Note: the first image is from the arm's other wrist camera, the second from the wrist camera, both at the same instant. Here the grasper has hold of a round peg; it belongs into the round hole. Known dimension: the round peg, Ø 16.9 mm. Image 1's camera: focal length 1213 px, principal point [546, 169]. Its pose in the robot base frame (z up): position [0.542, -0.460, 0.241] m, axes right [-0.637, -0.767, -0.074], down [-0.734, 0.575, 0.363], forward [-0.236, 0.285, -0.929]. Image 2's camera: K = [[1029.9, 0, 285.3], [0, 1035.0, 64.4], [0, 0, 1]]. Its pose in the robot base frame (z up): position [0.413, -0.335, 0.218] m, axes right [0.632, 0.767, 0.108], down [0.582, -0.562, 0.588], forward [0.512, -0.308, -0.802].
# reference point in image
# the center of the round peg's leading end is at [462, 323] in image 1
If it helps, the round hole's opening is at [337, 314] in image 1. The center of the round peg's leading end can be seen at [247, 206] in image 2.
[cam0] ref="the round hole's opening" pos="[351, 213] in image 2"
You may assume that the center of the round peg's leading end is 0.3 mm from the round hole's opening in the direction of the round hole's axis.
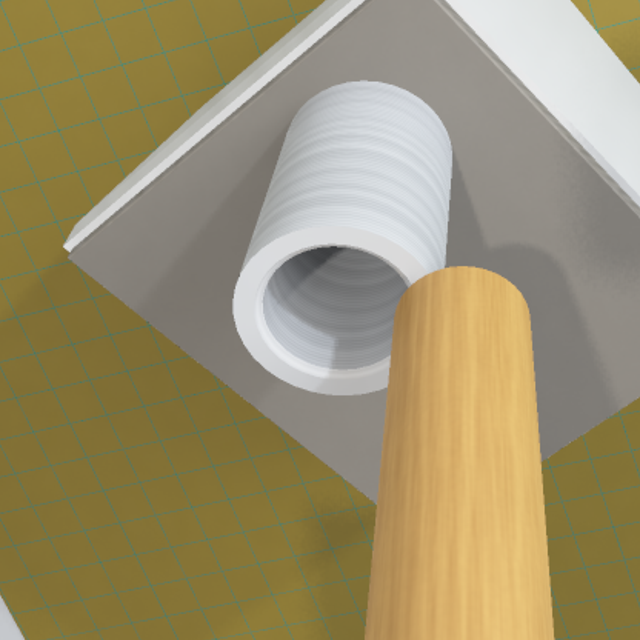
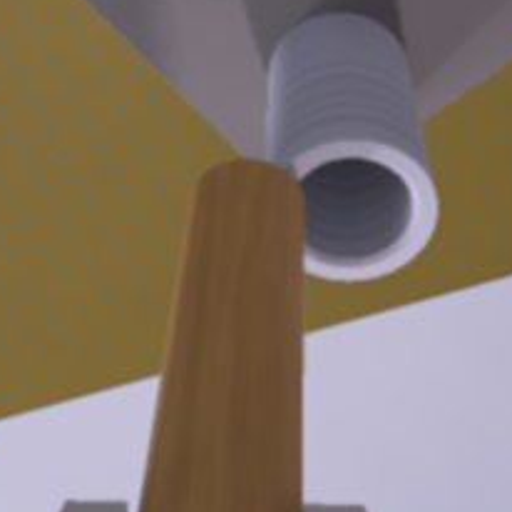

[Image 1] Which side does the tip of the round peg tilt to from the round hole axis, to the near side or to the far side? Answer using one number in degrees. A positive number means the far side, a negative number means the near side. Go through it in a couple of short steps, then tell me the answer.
Tip at [462, 323]
30 mm back along its center line: [461, 495]
If it were straight, that would be at [454, 496]
The difference has a component of 0.9 px to the near side
At about 7.32 px/mm, that's 0.9 / 7.32 = 0.1 mm
Its rear end leans asin(0.1 / 30) = 0° that way
So: 0

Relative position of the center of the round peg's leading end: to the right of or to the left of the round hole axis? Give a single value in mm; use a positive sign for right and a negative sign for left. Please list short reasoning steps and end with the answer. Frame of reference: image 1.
Tip at [462, 323], round hole at [337, 314]
Gap along the axis ≈ 0.3 mm
Pushed straight in, it lands at [462, 321]
Its miss has a component of 124.7 px right
Scale that way ≈ 8.1 px/mm
Offset = 124.7 / 8.1 = 15.4 mm
So: +15.4

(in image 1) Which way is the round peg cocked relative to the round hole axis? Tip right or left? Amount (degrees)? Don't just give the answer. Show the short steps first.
Tip at [462, 323]
30 mm back along its center line: [461, 495]
If it were straight, that would be at [454, 496]
The difference has a component of 6.1 px right
At about 9.73 px/mm, that's 6.1 / 9.73 = 0.6 mm
Its rear end leans asin(0.6 / 30) = 1° that way, so its tip points left
So: 1° left
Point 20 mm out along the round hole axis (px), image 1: [316, 421]
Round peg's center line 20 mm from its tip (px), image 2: [239, 299]
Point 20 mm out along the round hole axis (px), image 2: [359, 306]
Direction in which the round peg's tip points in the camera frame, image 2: [0.02, -0.48, 0.88]
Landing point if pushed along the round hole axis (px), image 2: [247, 205]
